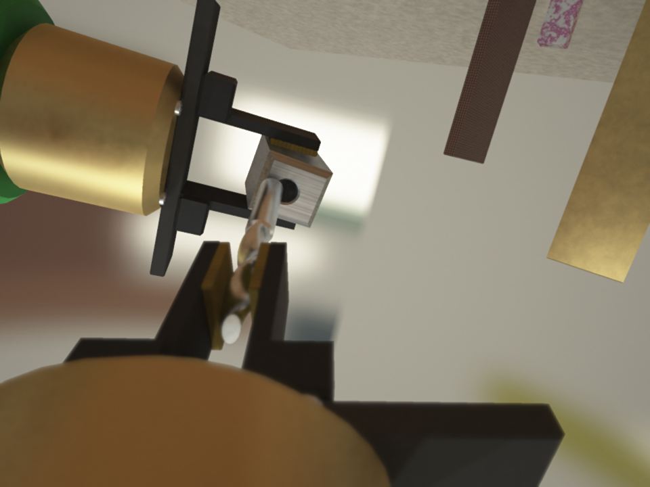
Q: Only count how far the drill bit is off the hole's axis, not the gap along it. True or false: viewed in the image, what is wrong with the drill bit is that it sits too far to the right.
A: False
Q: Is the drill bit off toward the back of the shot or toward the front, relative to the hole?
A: Toward the front
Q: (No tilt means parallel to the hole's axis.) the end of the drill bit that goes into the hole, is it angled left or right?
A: right
